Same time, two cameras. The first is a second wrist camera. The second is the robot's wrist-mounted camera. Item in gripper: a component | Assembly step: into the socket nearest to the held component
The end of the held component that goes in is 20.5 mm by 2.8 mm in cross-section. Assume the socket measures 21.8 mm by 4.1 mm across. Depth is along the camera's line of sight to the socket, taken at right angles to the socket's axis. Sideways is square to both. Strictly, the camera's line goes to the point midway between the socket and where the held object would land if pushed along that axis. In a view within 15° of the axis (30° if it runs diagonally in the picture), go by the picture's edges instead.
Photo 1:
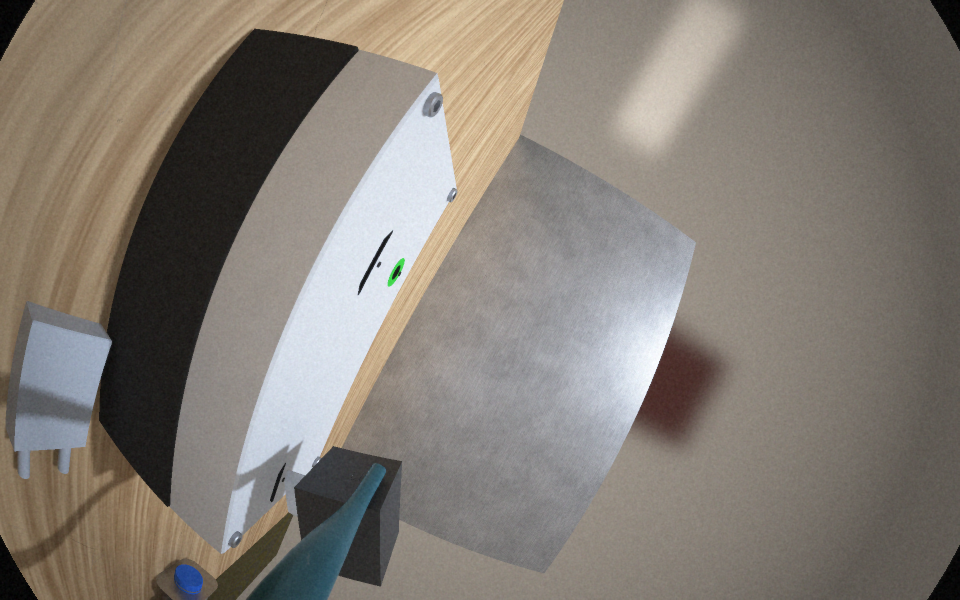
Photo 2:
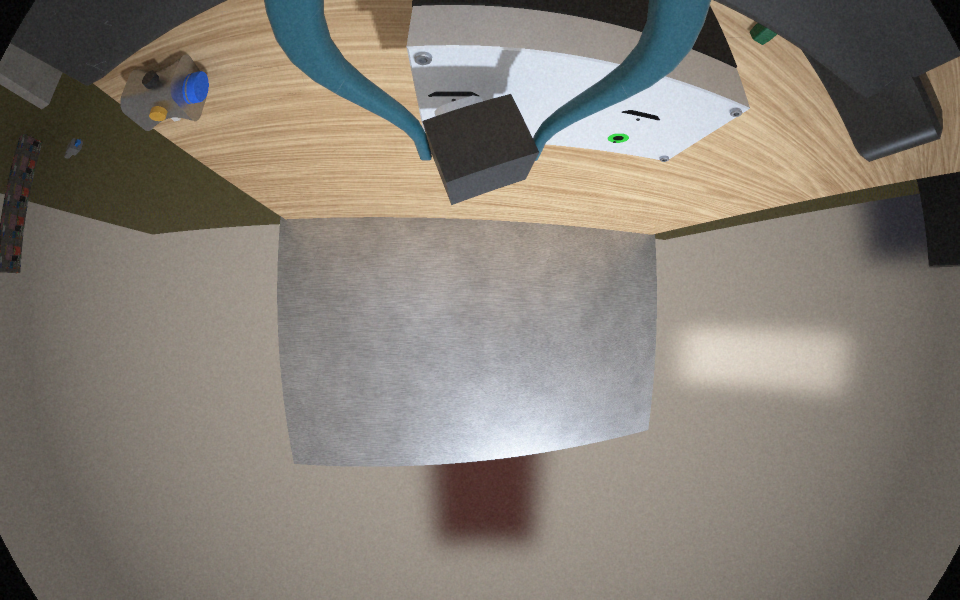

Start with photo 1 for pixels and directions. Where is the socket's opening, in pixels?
(276, 485)
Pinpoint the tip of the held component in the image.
(287, 494)
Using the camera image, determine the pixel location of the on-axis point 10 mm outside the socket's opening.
(299, 500)
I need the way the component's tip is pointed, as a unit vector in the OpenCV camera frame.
[-0.99, -0.13, -0.02]
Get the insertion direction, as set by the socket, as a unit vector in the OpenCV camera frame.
[-0.88, -0.48, 0.00]
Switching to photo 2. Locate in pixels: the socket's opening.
(453, 93)
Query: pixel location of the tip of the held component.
(457, 101)
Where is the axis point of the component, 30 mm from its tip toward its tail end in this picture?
(483, 163)
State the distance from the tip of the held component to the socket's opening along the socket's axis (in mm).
6 mm
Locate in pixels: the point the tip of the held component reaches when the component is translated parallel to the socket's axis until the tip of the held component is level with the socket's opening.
(457, 90)
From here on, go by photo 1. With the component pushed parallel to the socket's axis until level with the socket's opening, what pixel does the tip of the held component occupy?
(273, 485)
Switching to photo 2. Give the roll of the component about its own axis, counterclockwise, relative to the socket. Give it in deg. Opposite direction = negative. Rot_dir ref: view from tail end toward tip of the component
2
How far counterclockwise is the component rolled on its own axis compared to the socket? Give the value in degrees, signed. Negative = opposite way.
2
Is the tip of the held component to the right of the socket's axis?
yes
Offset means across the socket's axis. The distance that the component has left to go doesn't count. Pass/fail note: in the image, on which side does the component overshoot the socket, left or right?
Right
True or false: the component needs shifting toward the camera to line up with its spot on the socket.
False
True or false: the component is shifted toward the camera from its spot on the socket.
True
